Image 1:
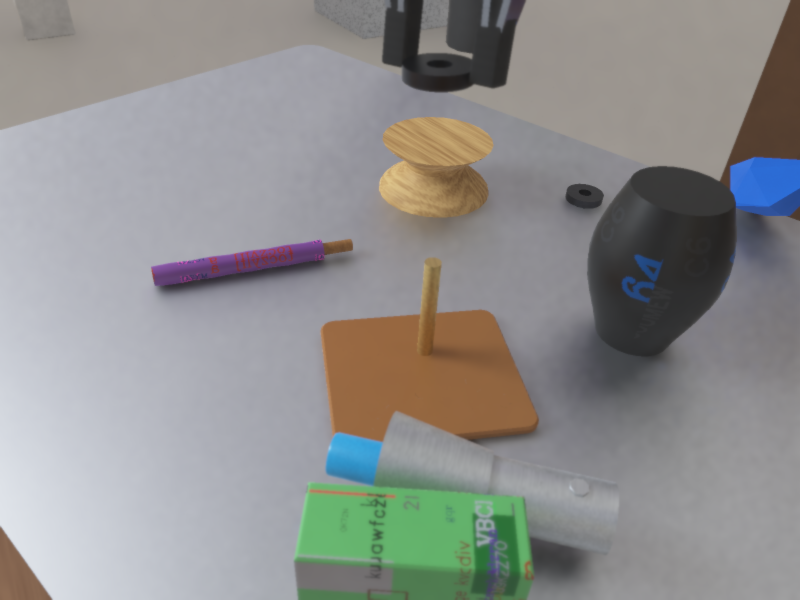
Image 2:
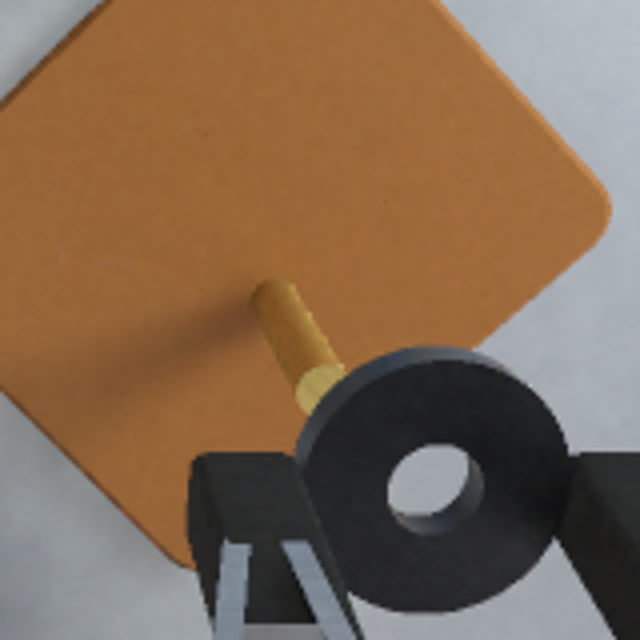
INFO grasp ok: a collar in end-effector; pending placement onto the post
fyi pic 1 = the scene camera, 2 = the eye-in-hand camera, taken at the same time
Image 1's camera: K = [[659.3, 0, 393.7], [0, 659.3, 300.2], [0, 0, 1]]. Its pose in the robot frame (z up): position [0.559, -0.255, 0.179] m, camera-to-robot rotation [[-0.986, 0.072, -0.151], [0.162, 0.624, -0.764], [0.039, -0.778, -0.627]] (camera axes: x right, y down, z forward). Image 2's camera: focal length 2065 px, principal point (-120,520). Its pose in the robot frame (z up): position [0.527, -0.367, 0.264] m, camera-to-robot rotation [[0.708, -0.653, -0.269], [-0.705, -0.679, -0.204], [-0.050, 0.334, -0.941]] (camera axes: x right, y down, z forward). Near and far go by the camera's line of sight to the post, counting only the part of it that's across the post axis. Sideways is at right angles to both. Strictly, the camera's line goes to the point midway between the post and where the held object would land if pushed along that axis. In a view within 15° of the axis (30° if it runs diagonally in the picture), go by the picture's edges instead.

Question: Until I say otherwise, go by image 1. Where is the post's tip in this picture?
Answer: (433,262)
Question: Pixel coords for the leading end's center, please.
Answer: (438,80)
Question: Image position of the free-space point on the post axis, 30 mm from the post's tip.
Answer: (440,185)
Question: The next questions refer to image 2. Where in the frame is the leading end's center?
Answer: (421,471)
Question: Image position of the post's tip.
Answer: (324,392)
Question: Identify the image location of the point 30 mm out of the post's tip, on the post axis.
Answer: (372,479)
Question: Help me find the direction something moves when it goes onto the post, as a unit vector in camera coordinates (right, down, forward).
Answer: [0.05, -0.33, 0.94]
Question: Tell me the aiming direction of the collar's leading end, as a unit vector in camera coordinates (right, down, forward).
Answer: [0.00, -0.35, 0.94]
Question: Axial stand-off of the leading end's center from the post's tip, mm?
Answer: 69.0 mm
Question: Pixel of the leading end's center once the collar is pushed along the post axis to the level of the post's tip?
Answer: (293,270)
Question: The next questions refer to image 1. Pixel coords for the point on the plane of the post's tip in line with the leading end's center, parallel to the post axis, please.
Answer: (421,285)
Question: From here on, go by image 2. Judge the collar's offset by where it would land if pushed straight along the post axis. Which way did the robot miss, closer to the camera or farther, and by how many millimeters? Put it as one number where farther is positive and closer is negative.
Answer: -13.6 mm
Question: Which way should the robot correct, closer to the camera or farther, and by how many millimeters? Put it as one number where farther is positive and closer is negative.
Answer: +13.6 mm
